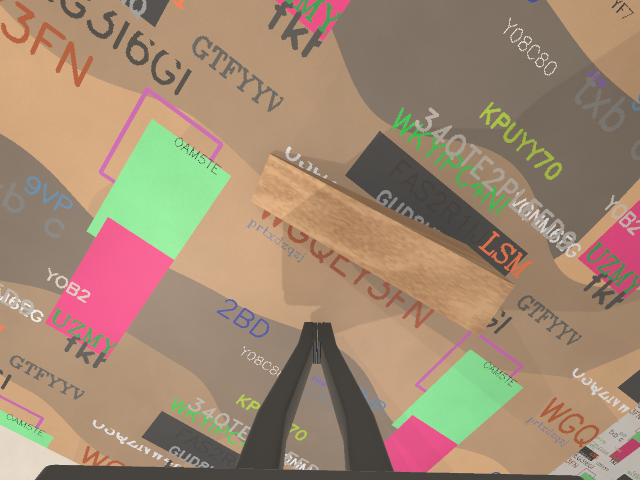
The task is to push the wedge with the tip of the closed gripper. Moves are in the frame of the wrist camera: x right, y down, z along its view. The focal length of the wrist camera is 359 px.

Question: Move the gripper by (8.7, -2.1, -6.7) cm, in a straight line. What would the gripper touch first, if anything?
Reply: The wedge

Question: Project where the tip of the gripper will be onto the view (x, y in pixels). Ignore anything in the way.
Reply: (604, 319)

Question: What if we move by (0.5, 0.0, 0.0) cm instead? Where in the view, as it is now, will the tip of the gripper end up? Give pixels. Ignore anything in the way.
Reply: (327, 332)

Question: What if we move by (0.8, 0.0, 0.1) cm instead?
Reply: (333, 332)
